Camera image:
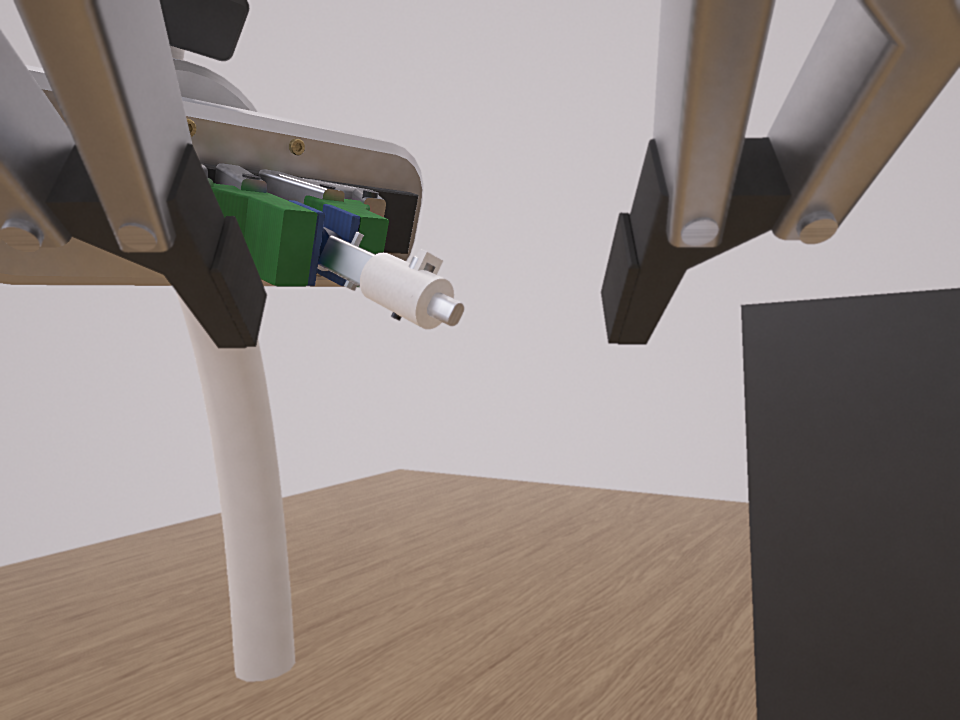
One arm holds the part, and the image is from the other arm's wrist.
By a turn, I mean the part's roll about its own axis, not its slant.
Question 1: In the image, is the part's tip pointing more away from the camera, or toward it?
toward
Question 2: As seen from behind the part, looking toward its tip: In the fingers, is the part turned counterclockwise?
yes
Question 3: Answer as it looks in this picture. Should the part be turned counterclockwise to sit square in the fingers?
yes
